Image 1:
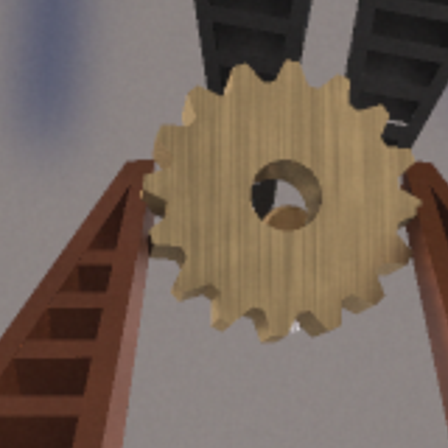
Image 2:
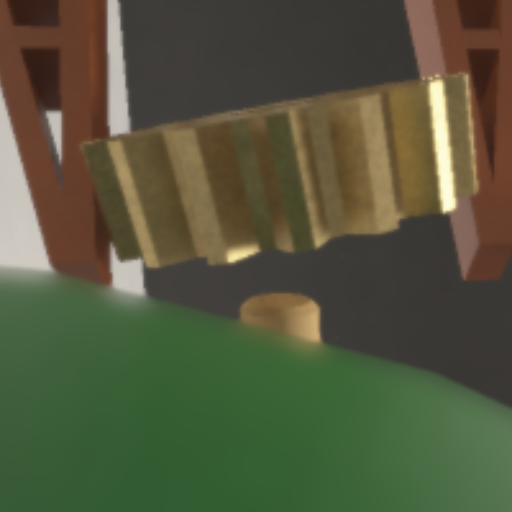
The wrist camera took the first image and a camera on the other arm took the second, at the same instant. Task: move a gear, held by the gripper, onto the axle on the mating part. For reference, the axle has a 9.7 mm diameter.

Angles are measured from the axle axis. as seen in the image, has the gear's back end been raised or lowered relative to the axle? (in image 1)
it's been raised.
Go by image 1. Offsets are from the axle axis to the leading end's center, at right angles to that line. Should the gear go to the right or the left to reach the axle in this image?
The right
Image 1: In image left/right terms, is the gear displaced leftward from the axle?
Yes
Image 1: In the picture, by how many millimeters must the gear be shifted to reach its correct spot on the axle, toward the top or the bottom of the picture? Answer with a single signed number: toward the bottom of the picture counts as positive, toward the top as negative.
+1 mm
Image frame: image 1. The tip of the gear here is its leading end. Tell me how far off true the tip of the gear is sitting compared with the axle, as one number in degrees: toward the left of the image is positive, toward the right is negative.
10°
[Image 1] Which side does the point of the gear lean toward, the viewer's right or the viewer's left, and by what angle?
The viewer's left, 10°
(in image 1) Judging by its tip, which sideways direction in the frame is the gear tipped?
Left
